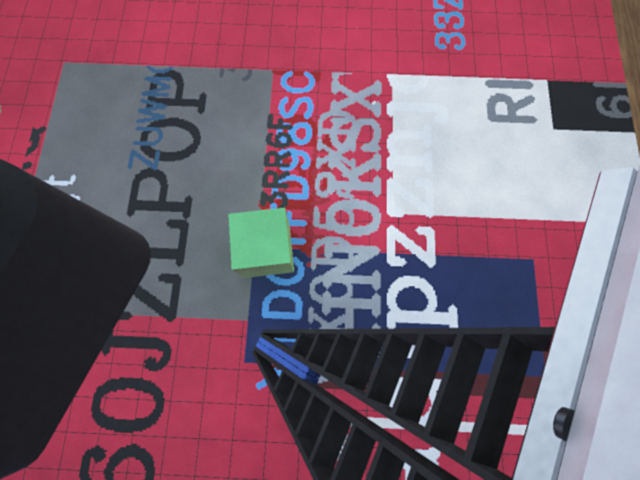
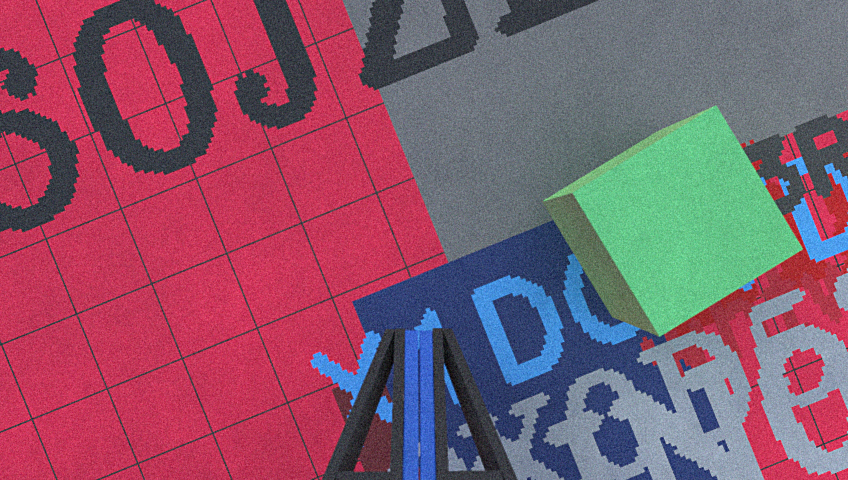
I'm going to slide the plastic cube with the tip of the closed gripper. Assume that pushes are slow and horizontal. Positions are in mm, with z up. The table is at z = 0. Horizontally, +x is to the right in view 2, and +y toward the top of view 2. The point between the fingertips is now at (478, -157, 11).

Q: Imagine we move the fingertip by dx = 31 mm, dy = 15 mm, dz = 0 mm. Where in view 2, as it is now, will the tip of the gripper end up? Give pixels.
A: (606, 247)

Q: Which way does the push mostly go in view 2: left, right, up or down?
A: right

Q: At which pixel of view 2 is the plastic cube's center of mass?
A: (658, 222)

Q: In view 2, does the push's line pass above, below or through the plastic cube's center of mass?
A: Through it

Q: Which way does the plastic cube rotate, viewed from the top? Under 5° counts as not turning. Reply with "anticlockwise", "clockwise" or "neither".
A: neither
